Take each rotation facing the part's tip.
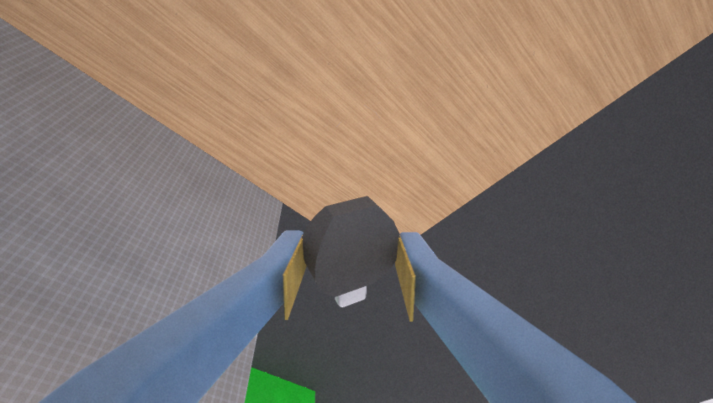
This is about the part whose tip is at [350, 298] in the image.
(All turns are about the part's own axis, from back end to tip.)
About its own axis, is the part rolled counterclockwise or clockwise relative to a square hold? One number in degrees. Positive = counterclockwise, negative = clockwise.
-27

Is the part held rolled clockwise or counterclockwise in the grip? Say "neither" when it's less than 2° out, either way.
Clockwise
